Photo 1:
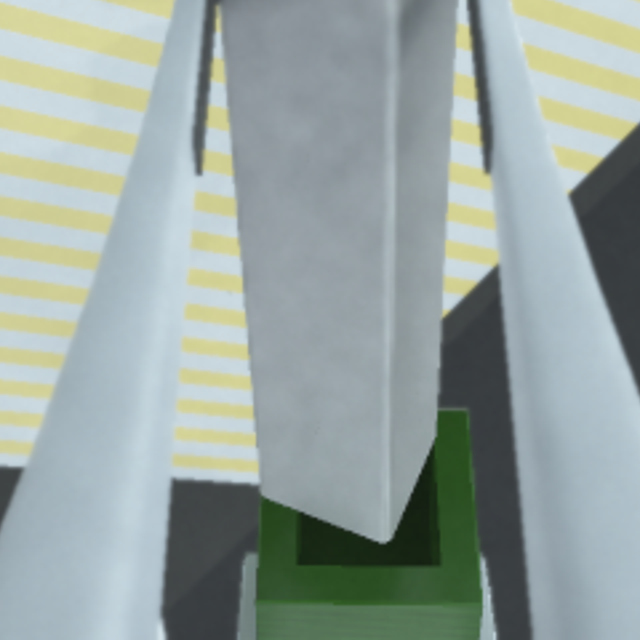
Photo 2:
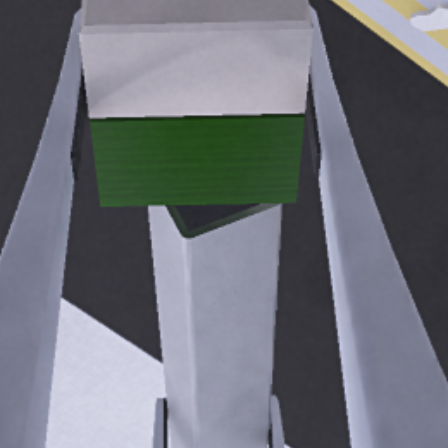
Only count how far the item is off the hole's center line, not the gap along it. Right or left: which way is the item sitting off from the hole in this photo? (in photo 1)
left
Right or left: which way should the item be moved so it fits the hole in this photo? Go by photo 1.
right
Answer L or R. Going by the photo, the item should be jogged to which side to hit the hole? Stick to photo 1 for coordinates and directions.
R
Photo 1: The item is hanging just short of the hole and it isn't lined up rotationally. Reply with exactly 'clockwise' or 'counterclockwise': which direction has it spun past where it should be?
clockwise
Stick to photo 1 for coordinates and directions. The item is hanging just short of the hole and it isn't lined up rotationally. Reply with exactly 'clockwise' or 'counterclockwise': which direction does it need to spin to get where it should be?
counterclockwise
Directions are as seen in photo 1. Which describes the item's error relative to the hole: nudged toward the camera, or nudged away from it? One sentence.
It's nudged toward the camera.
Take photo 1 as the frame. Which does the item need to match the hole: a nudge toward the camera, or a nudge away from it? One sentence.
It needs a nudge away from the camera.
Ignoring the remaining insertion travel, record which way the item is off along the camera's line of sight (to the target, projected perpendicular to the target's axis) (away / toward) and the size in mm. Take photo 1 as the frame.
Toward, 1.2 mm
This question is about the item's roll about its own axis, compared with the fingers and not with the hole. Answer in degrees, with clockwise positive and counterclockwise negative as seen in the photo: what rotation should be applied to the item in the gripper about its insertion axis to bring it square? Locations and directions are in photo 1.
-23°
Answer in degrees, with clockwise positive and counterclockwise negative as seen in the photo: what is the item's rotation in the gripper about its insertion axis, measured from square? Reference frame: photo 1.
+23°
